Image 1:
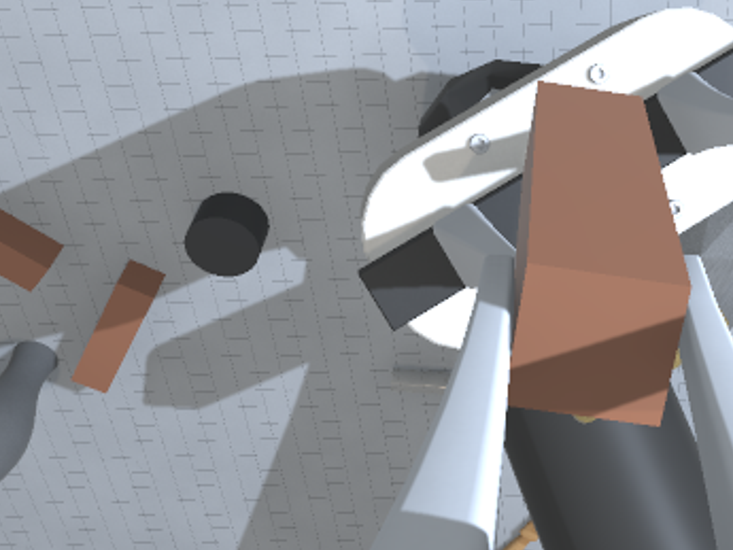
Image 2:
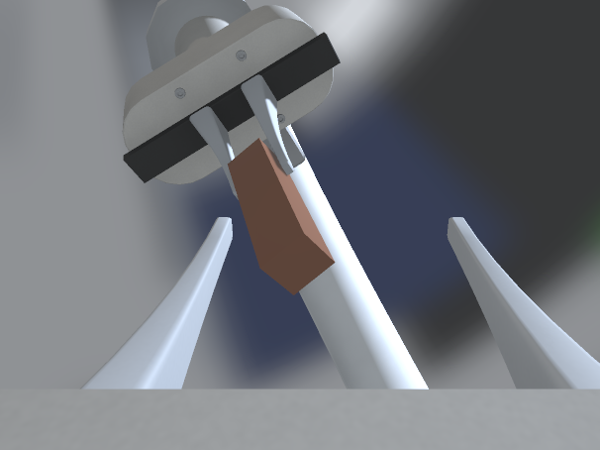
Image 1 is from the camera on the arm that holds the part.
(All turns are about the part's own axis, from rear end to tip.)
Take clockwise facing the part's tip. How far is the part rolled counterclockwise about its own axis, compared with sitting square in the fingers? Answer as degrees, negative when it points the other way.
9
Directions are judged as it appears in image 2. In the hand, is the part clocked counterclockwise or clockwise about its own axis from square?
counterclockwise
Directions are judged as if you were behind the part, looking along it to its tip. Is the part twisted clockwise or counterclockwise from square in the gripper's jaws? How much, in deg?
clockwise, 9°
